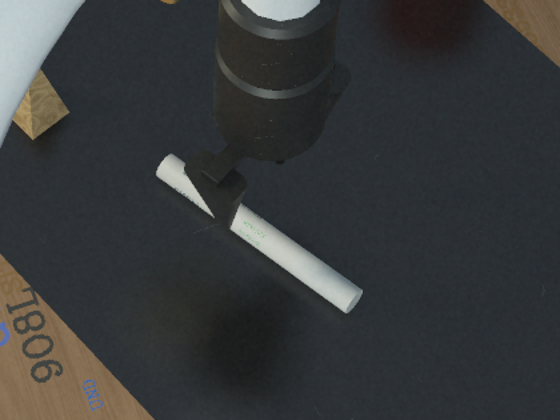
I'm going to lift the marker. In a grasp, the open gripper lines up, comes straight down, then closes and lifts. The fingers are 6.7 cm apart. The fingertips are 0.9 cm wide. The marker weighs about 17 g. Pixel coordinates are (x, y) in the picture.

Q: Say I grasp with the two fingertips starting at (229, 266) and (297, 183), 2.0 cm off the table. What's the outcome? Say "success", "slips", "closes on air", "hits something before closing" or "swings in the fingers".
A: closes on air
